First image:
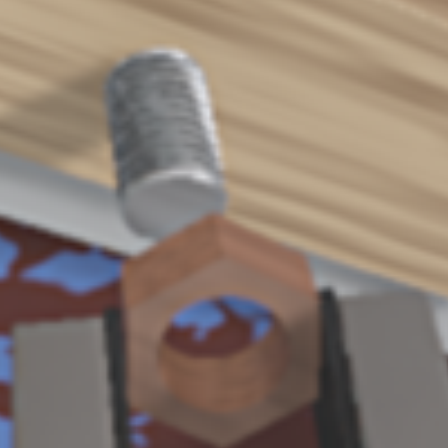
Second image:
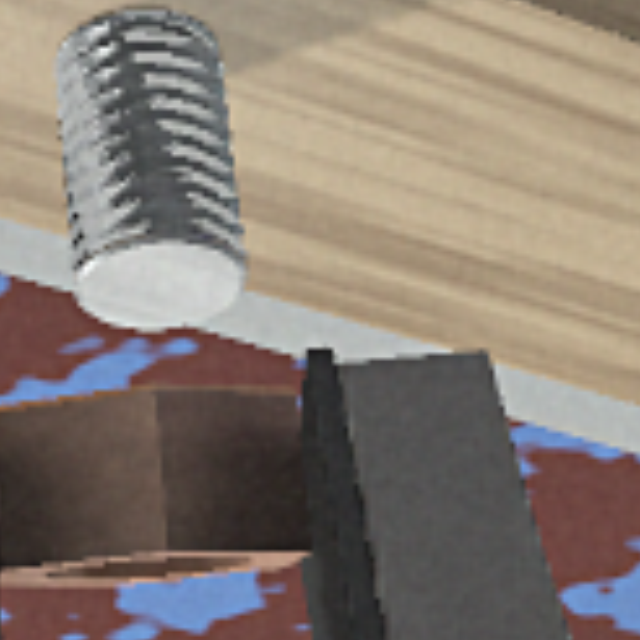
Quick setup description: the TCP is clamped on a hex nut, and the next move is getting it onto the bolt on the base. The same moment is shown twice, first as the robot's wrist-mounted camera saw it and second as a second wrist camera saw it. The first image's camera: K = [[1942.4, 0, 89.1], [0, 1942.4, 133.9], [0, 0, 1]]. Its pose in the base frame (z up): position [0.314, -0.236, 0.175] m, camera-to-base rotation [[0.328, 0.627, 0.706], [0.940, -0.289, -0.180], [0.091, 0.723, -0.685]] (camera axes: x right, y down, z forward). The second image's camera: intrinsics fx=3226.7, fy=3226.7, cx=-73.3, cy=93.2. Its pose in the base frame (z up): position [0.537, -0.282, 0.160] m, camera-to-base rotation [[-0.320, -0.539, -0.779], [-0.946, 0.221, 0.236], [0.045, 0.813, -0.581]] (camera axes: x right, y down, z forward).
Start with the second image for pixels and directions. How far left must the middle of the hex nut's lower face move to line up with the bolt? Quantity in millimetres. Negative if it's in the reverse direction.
-1.6
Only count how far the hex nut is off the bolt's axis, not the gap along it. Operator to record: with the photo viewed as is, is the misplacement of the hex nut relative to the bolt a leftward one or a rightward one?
Leftward
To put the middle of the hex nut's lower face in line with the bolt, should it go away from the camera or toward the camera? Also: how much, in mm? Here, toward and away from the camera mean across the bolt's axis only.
away, 2.2 mm
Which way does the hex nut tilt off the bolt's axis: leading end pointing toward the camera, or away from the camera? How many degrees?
toward, 21.9°
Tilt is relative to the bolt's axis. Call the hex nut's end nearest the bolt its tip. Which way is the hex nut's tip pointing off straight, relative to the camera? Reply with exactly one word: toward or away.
toward
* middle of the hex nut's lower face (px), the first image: [212, 304]
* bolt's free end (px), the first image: [174, 209]
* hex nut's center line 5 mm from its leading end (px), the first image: [220, 340]
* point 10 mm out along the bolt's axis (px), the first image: [192, 319]
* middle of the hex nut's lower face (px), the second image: [135, 408]
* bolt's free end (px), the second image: [161, 287]
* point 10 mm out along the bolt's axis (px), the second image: [181, 486]
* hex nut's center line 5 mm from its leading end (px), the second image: [145, 525]
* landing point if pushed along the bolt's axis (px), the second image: [122, 264]
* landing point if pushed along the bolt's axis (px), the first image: [198, 225]
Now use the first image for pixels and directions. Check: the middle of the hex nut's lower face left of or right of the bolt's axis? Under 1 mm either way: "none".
right
